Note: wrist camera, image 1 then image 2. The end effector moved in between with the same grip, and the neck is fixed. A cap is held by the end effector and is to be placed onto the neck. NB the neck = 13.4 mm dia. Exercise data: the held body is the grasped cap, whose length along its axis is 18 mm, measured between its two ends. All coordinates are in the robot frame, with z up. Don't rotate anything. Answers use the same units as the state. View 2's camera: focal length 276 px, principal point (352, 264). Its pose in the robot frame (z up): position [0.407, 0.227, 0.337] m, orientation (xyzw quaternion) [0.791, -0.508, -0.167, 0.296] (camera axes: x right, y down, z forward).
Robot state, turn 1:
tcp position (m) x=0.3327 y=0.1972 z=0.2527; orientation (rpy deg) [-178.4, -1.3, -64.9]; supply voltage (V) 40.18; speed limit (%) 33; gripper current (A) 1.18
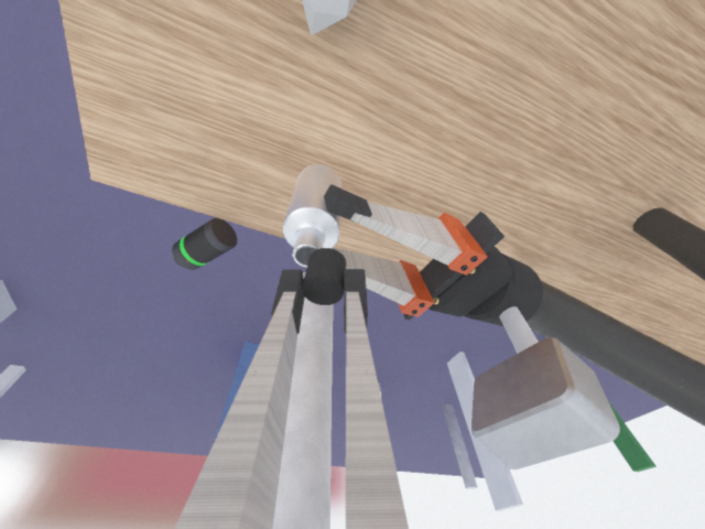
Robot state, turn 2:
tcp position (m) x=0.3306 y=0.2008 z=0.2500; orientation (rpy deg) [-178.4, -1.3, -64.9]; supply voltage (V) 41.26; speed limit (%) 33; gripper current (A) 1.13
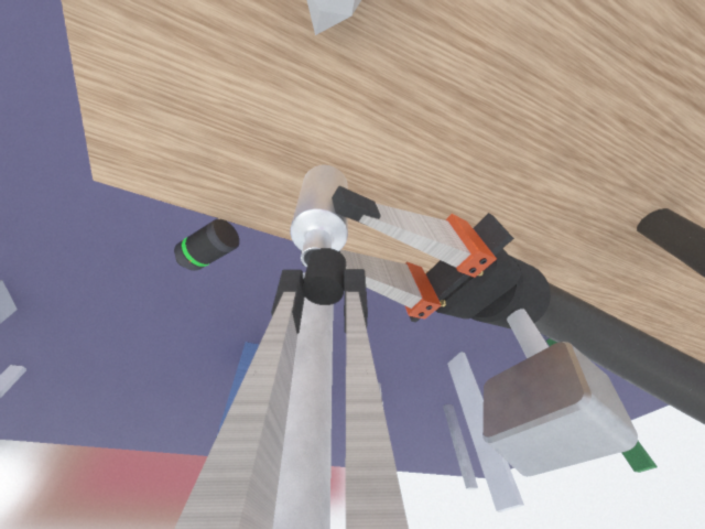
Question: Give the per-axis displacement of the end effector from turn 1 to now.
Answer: x=-0.0021 y=0.0036 z=-0.0027

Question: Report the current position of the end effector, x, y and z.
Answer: x=0.3306 y=0.2008 z=0.2500

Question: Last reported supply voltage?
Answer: 41.26 V
